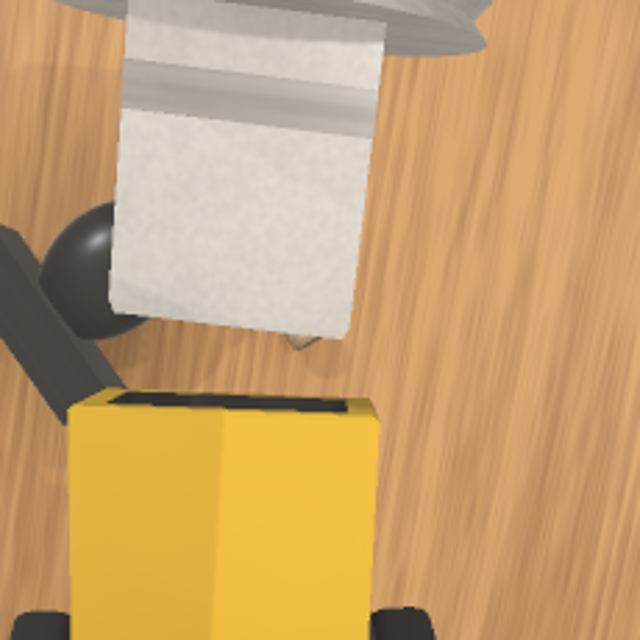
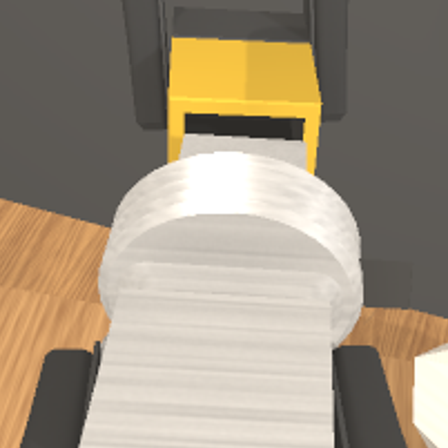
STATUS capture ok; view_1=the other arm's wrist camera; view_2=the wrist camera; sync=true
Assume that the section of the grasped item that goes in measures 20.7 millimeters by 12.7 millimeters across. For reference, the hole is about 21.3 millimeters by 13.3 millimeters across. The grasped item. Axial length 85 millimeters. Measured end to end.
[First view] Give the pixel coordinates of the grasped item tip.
(232, 321)
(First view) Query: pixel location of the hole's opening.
(231, 401)
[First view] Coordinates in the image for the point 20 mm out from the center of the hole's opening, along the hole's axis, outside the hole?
(236, 169)
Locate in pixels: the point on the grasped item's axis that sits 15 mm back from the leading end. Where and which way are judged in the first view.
(249, 144)
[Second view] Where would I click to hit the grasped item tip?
(244, 169)
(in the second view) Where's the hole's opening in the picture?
(242, 149)
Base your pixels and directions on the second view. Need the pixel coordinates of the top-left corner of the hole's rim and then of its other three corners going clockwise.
(183, 112), (305, 117), (298, 184), (182, 179)
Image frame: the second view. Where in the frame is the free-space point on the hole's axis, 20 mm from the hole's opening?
(246, 208)
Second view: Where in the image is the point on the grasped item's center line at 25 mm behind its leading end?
(236, 245)
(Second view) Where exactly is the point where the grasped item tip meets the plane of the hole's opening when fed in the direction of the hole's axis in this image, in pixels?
(243, 149)
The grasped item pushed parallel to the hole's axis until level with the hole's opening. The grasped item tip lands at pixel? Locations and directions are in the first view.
(231, 401)
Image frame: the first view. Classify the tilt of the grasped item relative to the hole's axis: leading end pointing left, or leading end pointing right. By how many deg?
4° left
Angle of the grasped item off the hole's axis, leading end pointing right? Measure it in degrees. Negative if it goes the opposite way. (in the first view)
-4
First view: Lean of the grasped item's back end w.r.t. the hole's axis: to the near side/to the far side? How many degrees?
2° to the near side
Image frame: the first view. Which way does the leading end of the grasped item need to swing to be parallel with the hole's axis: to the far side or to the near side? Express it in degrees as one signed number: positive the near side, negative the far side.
+2
